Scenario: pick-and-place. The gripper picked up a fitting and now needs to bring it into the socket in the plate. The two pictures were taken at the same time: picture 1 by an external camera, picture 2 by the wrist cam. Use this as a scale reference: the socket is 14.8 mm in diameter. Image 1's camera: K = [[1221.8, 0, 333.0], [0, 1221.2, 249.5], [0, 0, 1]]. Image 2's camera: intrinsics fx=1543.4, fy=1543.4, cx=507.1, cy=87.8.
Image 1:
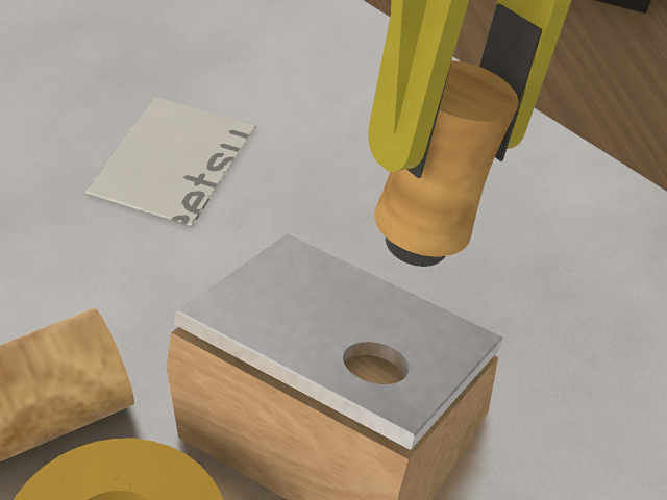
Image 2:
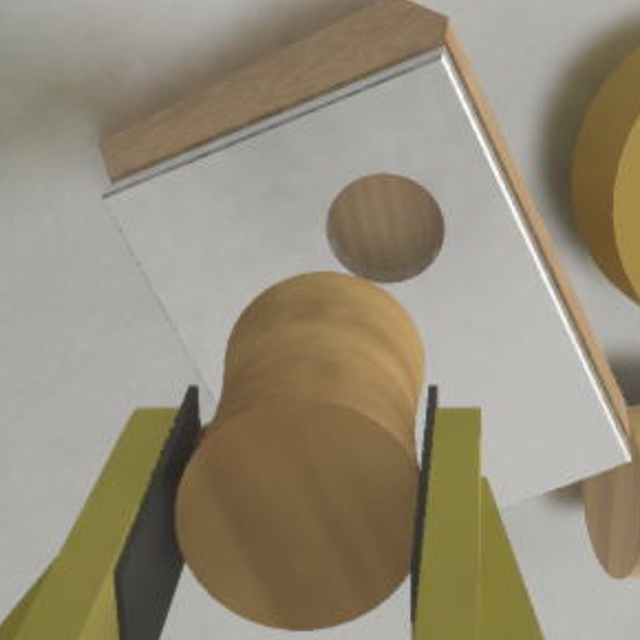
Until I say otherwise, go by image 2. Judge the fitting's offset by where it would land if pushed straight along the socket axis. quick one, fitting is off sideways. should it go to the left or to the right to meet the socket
to the right
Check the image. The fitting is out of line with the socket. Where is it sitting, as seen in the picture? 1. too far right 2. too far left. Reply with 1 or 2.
2
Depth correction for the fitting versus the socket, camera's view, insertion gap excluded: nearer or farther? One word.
nearer
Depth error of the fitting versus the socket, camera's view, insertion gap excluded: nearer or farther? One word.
farther
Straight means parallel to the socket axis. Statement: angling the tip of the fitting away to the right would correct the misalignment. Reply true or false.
true
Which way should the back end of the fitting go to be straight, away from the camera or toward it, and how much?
Away from the camera, 7 degrees.
